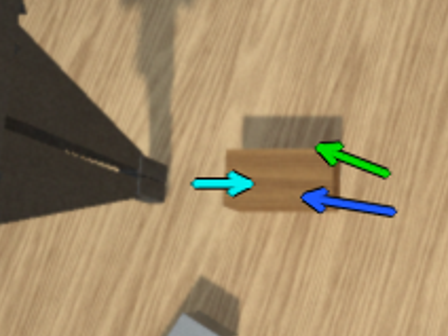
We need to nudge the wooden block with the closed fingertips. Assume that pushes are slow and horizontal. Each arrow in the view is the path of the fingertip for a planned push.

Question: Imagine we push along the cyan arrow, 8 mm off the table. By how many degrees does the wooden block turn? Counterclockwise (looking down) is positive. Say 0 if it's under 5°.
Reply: 0
